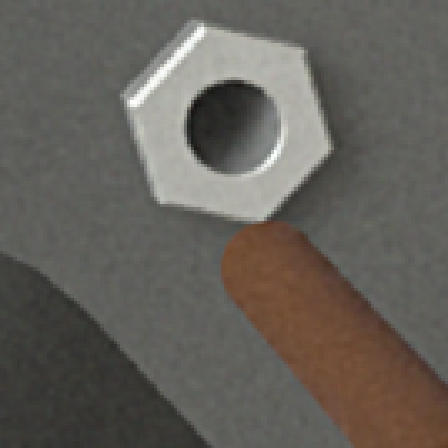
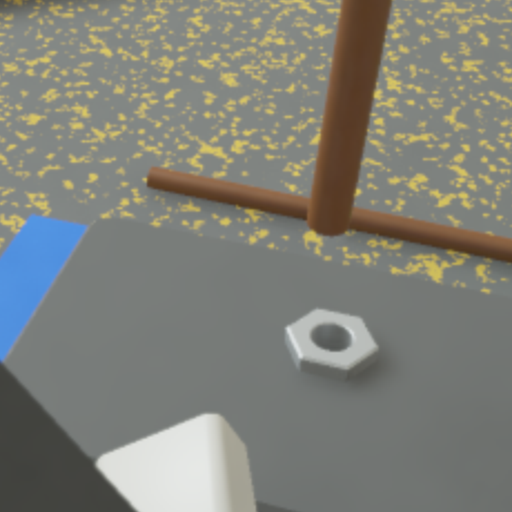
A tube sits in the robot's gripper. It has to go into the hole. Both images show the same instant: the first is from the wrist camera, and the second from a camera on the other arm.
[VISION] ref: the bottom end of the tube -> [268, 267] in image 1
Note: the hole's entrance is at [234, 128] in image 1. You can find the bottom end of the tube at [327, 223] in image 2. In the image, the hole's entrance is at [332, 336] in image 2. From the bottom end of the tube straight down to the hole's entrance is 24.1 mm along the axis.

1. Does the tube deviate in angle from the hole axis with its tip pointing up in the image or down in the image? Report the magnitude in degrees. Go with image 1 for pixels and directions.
up, 2 degrees

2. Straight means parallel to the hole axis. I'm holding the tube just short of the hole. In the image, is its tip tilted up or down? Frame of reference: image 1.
Up

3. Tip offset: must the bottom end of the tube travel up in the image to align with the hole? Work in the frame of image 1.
yes

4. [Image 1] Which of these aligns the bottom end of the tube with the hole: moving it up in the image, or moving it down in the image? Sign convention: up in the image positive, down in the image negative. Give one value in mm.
2.8
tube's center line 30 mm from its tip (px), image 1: [417, 434]
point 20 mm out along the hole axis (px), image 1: [307, 200]
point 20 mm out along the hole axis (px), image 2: [347, 234]
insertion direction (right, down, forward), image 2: [0.01, 0.79, 0.61]
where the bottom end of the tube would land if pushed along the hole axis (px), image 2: [310, 348]
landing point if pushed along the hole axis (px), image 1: [184, 174]
